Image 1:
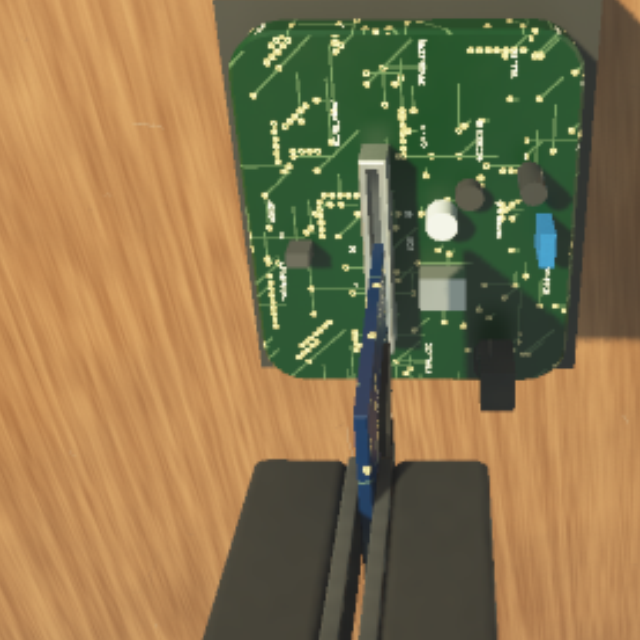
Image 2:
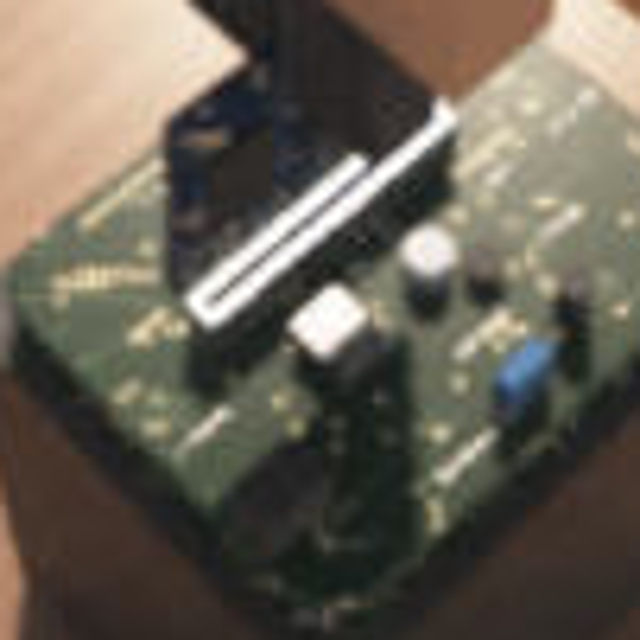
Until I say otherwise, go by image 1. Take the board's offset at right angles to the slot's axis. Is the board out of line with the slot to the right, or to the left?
right

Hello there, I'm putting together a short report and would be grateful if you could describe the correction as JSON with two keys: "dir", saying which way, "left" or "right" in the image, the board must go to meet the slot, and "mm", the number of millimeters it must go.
{"dir": "left", "mm": 3.0}

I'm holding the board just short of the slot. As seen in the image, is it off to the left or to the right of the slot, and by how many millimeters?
To the right, 3.0 mm

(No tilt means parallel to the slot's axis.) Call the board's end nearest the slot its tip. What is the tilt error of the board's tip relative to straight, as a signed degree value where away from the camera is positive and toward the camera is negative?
+2°

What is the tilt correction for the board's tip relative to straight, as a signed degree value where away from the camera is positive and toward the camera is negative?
-2°

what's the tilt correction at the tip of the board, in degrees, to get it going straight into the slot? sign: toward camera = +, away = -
+2°

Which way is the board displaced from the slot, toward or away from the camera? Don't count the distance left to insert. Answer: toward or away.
away

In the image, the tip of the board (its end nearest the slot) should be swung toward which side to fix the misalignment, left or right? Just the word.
right
